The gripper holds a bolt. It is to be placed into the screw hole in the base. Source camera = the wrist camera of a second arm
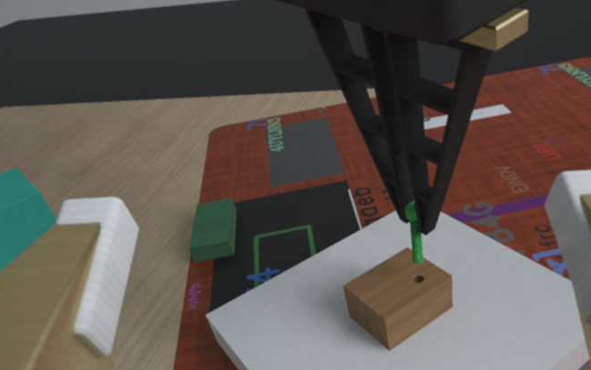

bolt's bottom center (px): (418, 260)
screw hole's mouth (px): (418, 278)
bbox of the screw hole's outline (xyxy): [412, 275, 423, 282]
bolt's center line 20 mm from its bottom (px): (415, 225)
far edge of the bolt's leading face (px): (417, 257)
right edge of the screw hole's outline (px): (423, 278)
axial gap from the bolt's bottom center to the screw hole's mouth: 11.5 mm
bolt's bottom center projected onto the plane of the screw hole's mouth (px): (419, 278)
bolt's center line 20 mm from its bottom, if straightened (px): (415, 225)
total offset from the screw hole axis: 0.6 mm
